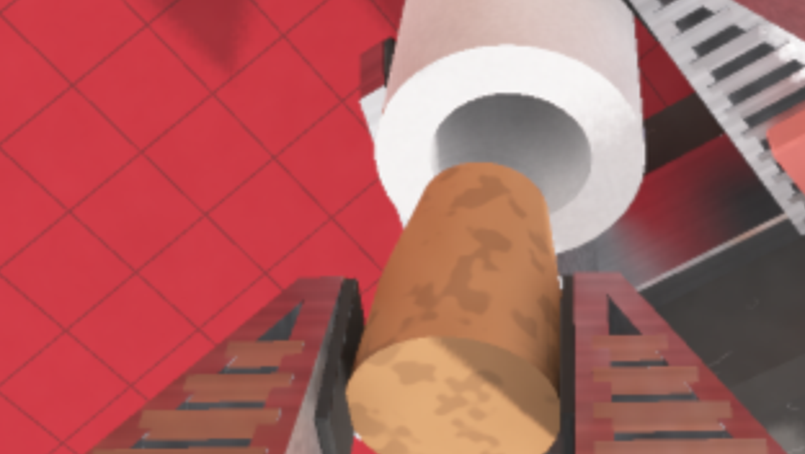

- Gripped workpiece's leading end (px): (483, 213)
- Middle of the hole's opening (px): (510, 159)
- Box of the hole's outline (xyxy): [429, 92, 591, 221]
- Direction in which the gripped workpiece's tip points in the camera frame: [0.03, -0.62, 0.79]

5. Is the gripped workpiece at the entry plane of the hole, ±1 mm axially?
No
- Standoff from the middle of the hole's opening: 11.5 mm
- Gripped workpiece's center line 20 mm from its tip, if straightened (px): (470, 372)

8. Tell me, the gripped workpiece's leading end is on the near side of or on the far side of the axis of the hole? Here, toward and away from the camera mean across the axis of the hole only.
Near side

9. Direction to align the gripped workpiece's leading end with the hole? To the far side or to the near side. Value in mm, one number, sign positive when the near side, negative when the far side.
-2.3

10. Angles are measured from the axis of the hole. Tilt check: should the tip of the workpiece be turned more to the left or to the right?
left
